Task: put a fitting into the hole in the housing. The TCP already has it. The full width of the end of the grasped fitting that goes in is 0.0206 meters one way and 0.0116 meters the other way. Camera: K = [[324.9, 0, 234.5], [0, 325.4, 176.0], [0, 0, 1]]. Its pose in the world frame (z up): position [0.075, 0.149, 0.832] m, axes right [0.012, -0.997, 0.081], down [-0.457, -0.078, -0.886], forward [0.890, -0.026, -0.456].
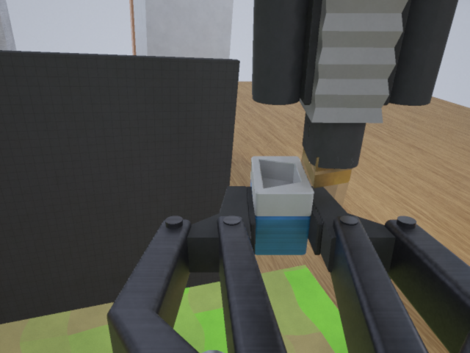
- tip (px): (325, 173)
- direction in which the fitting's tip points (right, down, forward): [0.00, 0.89, 0.46]
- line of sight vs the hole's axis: 64°

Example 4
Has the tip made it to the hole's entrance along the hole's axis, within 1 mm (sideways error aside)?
yes
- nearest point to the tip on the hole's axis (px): (279, 171)
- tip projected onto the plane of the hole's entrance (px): (325, 173)

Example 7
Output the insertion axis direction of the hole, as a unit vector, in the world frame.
[0.00, -0.08, -1.00]

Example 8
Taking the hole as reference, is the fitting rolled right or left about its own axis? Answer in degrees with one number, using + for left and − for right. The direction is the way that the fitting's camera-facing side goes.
1

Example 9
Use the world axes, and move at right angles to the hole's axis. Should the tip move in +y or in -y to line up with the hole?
+y

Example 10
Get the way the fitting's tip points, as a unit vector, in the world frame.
[0.00, -0.08, -1.00]
